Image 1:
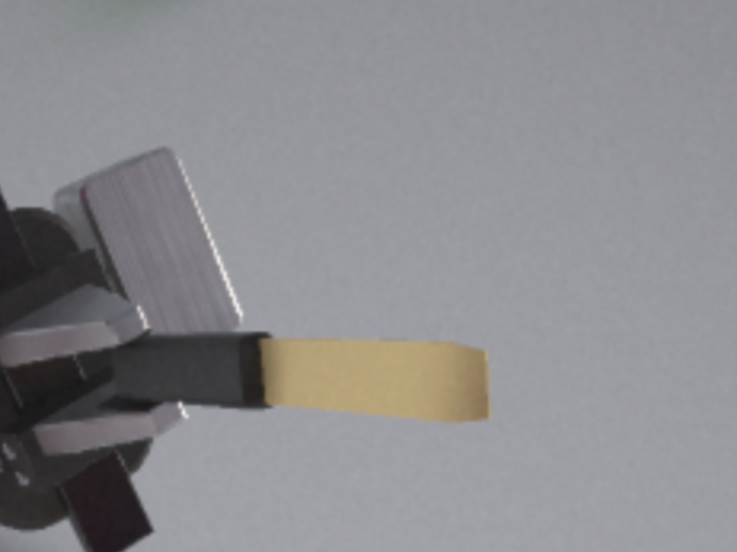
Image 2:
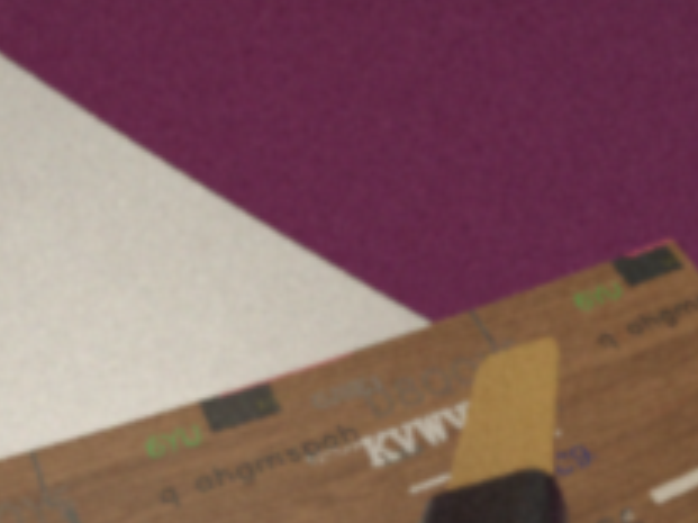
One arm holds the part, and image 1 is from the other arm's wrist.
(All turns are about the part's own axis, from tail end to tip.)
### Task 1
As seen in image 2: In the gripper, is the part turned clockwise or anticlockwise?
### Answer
Anticlockwise

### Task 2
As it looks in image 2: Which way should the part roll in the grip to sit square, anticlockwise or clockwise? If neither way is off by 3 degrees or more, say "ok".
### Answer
Clockwise

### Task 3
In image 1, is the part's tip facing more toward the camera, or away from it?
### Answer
Toward

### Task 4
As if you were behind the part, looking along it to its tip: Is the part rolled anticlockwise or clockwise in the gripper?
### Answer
Anticlockwise
